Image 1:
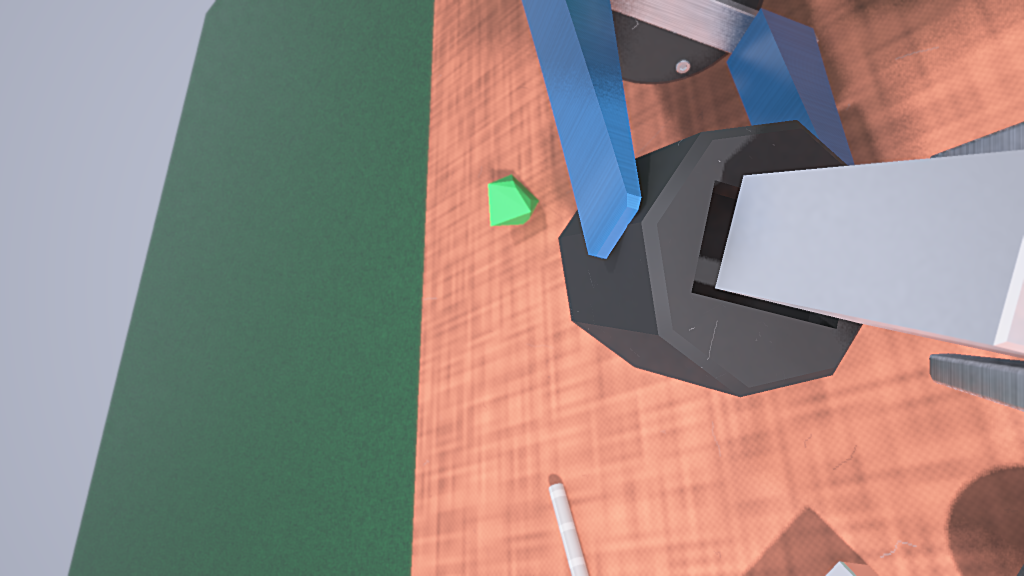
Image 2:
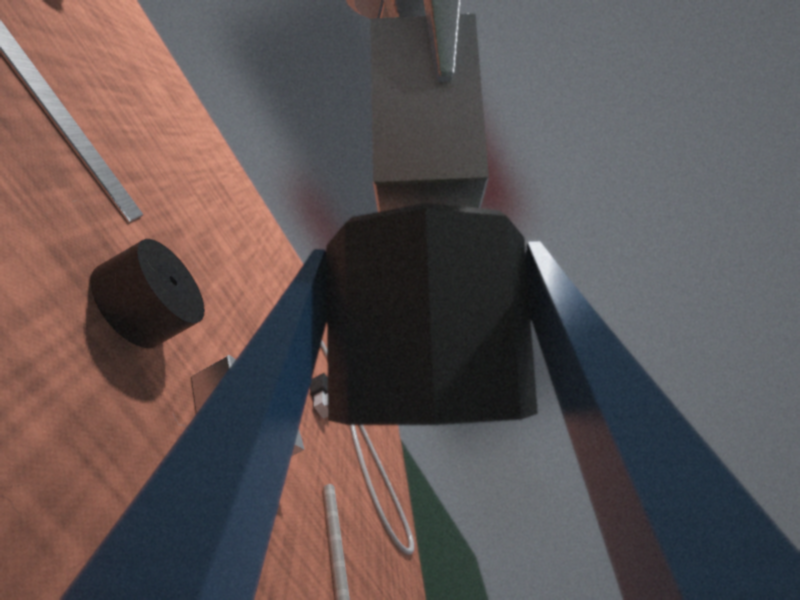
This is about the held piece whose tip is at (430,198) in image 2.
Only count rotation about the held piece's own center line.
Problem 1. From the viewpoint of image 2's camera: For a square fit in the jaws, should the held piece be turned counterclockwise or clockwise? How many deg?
clockwise, 14°

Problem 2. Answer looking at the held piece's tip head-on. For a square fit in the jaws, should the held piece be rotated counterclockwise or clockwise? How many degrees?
clockwise, 14°

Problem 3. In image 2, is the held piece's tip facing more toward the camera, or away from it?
toward

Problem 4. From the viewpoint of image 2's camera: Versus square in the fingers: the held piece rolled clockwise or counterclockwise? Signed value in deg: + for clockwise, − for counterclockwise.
-14

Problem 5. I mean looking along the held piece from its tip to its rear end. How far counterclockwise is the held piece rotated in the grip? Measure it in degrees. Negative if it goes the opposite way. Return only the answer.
14
